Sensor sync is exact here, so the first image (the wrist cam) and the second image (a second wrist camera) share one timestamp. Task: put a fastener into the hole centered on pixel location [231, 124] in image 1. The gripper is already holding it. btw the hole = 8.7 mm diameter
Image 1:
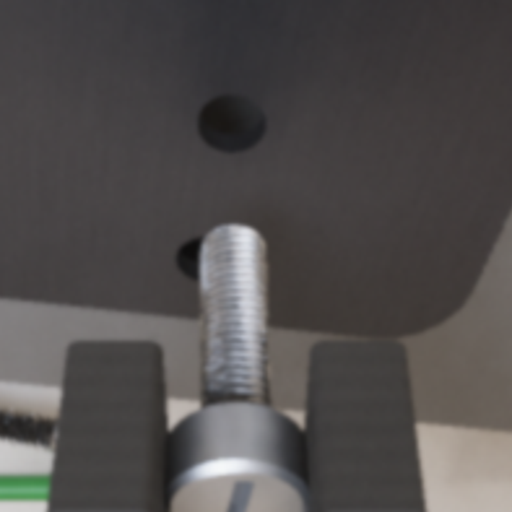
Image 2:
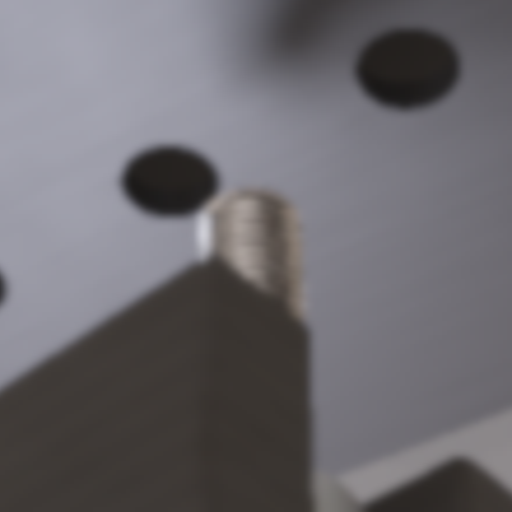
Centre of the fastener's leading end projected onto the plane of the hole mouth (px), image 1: (233, 184)
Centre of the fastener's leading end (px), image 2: (251, 222)

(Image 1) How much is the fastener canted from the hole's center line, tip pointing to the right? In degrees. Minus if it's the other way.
-0.5
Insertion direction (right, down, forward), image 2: [0.00, -0.79, 0.61]
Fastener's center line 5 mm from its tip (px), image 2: (251, 266)

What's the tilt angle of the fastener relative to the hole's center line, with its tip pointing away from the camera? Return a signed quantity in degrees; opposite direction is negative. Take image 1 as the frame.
-0.8
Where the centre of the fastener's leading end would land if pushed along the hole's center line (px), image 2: (251, 125)

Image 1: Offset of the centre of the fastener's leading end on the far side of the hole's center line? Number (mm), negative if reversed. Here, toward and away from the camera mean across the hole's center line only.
+9.4

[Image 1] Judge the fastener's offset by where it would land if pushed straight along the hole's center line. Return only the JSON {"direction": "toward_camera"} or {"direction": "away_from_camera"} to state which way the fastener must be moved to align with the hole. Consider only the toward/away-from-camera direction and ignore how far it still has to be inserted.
{"direction": "toward_camera"}
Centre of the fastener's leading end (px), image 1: (233, 247)
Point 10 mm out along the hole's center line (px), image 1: (231, 177)
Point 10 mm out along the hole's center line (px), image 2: (166, 264)
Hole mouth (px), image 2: (170, 182)

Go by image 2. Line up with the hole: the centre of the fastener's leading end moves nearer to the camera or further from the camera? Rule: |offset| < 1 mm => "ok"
Further

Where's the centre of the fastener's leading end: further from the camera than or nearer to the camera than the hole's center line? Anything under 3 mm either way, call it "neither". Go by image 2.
Nearer
